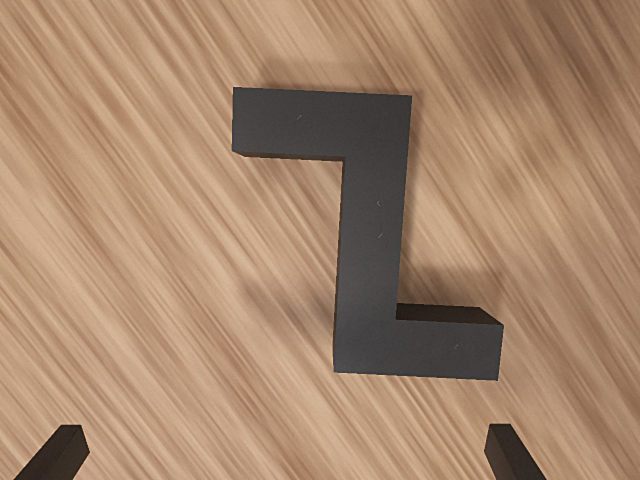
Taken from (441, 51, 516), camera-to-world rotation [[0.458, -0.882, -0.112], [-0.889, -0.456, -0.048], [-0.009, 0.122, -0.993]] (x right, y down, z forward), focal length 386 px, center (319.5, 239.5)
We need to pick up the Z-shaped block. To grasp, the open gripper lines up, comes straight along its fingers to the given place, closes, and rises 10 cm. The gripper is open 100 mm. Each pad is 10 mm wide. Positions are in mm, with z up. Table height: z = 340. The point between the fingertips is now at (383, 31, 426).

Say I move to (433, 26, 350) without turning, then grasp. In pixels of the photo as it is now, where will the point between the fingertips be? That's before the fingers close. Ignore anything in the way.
(364, 236)

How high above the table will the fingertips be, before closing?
10 mm

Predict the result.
It's held firmly, and lifts cleanly.

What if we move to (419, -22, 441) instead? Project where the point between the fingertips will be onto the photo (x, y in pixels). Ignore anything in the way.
(586, 452)

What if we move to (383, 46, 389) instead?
(257, 351)
